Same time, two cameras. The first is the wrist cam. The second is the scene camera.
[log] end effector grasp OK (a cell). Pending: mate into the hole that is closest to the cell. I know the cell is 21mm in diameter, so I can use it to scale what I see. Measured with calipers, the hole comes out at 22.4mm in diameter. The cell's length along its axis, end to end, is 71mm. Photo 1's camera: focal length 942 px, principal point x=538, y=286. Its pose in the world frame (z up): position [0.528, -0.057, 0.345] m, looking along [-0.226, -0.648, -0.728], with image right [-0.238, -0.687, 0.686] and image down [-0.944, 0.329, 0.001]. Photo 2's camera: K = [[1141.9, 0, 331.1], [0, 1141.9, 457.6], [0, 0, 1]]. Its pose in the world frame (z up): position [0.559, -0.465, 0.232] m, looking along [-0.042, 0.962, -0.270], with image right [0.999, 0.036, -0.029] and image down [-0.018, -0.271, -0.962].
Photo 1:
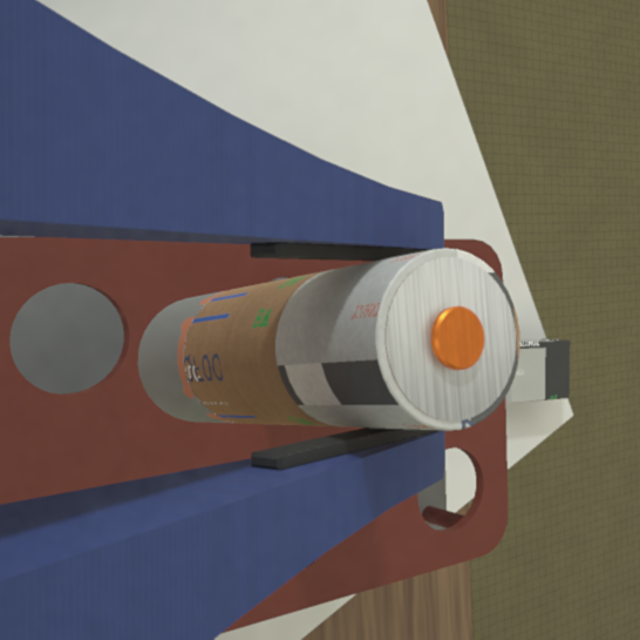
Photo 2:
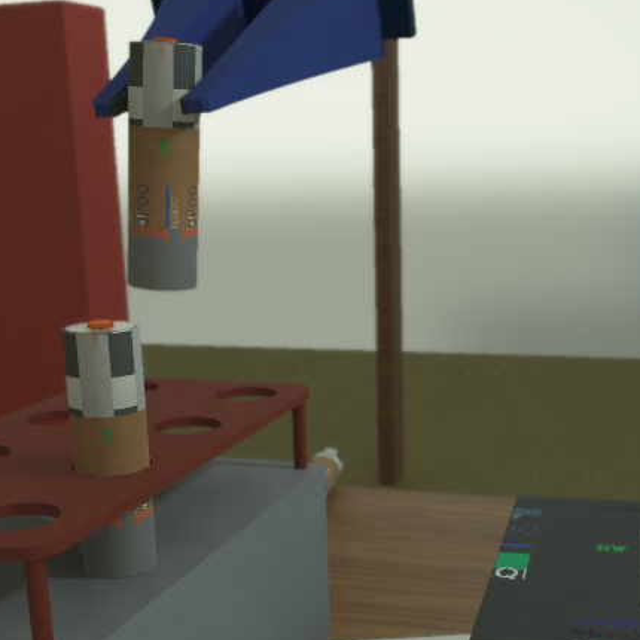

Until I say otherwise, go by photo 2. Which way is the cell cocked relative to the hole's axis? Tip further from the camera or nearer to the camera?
further

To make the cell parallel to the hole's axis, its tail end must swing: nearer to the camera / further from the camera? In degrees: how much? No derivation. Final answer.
further, 2°

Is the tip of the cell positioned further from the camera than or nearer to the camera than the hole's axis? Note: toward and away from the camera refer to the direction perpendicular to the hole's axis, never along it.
nearer

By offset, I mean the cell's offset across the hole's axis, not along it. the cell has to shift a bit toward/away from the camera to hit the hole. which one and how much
away, 5 mm

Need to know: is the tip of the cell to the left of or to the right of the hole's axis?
left

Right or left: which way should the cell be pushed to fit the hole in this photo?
It should be pushed to the right.
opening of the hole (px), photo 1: x=72, y=338
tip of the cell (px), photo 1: x=200, y=359
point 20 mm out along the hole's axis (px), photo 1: x=107, y=343
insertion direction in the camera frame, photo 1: [-0.69, 0.00, 0.73]
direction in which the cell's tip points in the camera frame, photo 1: [-0.68, 0.09, 0.73]
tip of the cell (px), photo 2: x=162, y=285
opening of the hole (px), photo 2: x=186, y=425
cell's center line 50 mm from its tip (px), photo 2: x=164, y=115
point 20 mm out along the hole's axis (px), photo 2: x=182, y=363
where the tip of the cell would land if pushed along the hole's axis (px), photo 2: x=172, y=429
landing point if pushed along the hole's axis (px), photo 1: x=105, y=346

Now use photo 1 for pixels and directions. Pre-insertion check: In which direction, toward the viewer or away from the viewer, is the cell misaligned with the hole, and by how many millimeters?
Away from the viewer, 7 mm

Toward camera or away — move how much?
7 mm toward the camera.
